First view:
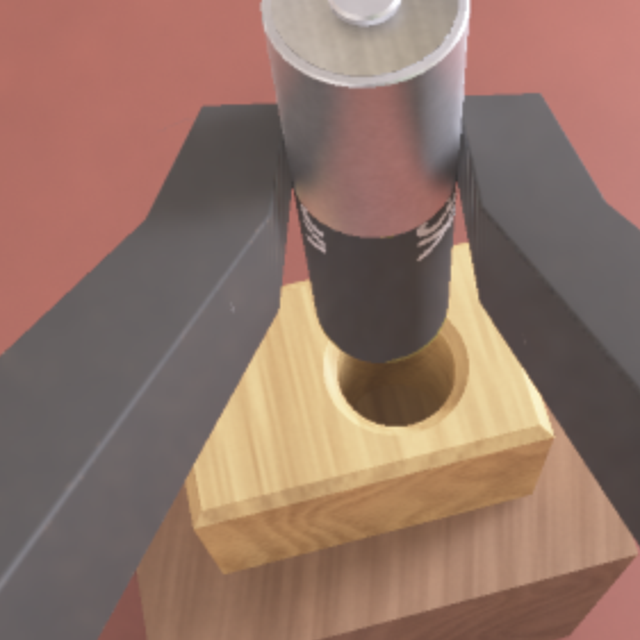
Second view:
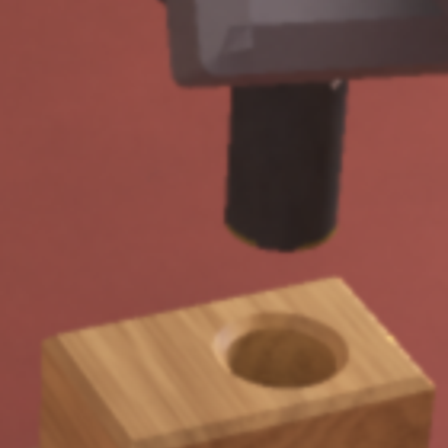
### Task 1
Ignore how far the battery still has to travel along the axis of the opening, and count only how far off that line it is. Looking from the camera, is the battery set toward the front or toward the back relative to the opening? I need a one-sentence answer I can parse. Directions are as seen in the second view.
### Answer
It is set toward the front.
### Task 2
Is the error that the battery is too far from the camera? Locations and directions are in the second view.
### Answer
No
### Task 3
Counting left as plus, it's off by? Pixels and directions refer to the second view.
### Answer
1.8 mm
